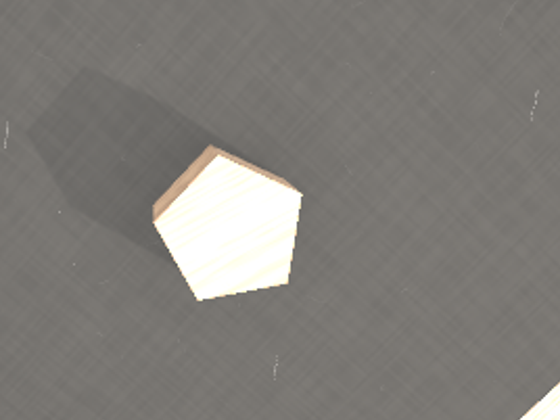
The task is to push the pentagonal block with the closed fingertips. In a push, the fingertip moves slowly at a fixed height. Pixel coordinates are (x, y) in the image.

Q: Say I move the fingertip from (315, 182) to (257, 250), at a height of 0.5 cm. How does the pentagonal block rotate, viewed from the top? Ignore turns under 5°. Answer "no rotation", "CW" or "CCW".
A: CW
